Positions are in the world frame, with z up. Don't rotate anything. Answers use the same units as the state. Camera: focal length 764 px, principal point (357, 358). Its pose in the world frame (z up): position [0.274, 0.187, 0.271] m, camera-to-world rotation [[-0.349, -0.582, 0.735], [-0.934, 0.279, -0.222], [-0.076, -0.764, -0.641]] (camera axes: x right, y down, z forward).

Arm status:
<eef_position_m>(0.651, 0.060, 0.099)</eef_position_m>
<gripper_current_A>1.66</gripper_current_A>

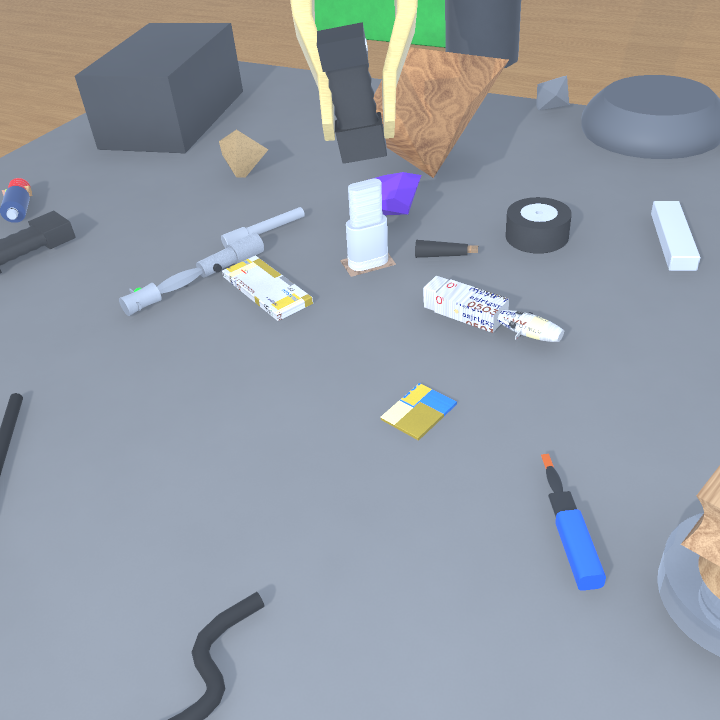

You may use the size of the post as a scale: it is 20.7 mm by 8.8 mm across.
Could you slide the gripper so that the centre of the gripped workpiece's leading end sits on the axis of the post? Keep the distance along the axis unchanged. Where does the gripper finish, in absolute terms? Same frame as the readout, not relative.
(0.658, 0.058, 0.100)
